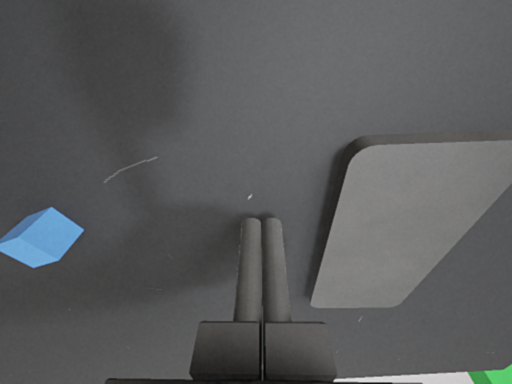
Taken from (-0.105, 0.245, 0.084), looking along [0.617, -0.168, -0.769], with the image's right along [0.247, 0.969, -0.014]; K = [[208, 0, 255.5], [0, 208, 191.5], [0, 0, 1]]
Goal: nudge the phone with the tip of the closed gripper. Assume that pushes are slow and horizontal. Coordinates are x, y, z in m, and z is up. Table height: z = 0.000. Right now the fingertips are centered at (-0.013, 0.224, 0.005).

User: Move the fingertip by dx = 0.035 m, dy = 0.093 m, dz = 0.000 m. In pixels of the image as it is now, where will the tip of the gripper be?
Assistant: (423, 241)

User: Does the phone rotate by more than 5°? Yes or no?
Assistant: Yes
